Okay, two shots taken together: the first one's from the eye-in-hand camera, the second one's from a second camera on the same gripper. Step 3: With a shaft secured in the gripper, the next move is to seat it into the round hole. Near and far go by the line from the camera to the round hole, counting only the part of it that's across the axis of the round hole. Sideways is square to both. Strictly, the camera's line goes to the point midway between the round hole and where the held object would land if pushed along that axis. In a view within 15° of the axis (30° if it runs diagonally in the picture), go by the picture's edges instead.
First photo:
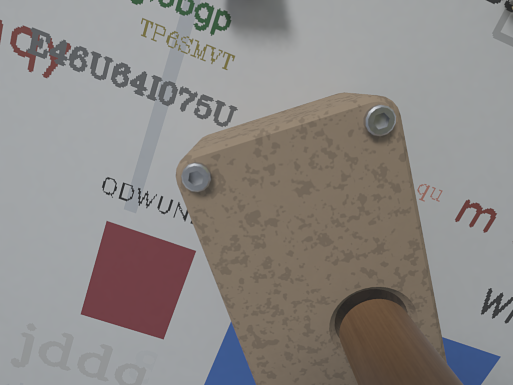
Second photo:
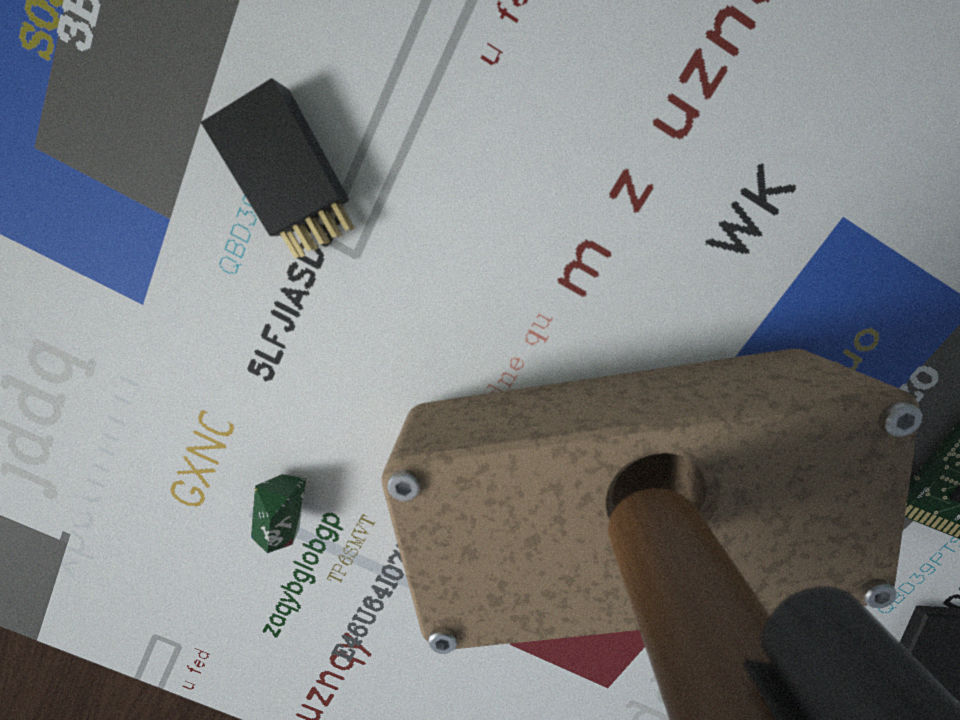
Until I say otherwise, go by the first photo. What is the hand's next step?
Tilt the shaft's rear end 3° to the left, pivoting on its tip. Shift the shaft 4.4 mm away from the viewer. Then guide it straight in.
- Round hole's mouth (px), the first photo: [373, 325]
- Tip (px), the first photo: [374, 331]
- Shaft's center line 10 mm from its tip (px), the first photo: [391, 359]
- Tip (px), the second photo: [653, 528]
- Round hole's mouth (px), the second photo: [662, 499]
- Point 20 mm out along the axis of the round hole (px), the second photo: [707, 571]
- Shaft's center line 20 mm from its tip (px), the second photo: [695, 611]
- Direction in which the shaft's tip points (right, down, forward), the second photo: [0.07, -0.26, 0.96]
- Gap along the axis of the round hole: 7.0 mm
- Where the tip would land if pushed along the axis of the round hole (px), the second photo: [642, 506]
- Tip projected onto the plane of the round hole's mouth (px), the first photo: [366, 313]
